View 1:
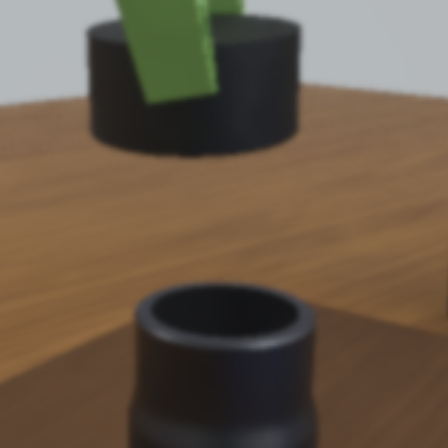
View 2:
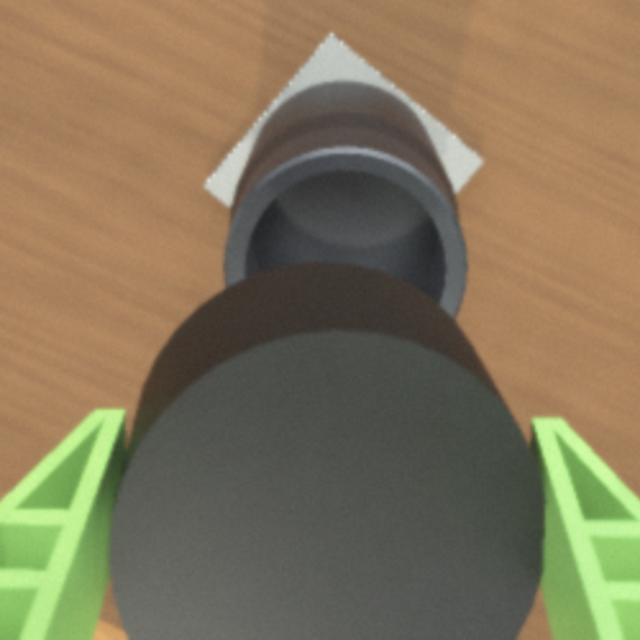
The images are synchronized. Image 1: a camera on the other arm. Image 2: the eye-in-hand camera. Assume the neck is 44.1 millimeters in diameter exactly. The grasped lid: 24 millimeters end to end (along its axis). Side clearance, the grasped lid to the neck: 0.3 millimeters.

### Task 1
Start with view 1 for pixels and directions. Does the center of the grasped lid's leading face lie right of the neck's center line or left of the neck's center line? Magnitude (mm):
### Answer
Left, 8 mm

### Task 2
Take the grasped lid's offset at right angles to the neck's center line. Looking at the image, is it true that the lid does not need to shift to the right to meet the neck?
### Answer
No

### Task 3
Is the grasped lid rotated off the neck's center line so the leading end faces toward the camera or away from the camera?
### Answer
Away

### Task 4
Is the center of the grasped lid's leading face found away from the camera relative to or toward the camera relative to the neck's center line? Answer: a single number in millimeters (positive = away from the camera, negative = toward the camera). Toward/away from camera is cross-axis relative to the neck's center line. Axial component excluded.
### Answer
+5

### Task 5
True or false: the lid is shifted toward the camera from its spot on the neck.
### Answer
False

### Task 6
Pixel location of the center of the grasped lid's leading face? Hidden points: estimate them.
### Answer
(193, 129)

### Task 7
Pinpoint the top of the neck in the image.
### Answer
(224, 309)

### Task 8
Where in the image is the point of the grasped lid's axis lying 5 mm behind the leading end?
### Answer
(193, 108)

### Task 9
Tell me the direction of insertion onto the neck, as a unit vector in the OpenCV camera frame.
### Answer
[0.01, 0.97, 0.24]

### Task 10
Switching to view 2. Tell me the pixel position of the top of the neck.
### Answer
(345, 269)

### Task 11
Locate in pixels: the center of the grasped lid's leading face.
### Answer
(316, 438)

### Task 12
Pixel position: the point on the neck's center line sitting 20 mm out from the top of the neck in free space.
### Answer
(346, 310)

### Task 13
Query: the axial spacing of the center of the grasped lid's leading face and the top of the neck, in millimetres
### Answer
43 mm

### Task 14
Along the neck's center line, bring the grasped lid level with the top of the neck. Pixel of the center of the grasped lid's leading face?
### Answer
(322, 317)

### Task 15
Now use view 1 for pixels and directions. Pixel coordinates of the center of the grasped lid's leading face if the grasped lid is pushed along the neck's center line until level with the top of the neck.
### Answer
(191, 301)

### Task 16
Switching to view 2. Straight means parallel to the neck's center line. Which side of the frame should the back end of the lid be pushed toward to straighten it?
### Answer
Left
